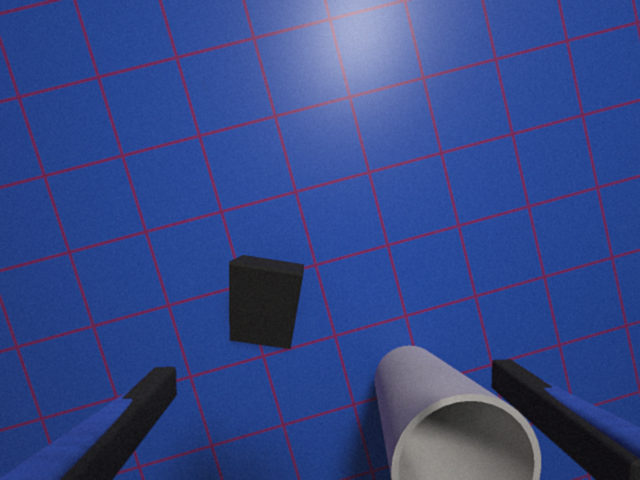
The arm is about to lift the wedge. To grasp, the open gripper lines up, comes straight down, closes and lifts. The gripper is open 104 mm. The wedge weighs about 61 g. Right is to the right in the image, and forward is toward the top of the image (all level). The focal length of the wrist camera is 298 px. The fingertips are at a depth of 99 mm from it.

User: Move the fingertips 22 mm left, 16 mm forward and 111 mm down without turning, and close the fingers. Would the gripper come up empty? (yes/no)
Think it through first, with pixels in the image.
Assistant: Open fingertips: (213, 274) and (363, 273)
Their height above the table: 19 mm
Way in: clear.
The fingers overlap it by 21 mm from their tips.
Width at the pads: 48 mm
Once gripped, the pads press on it about 10° from head-on.
Weight: about 61 g
Center of mass: (266, 293), 16 mm horizontally from the middle of where it's gripped
The pads can hold that.
Answer: no
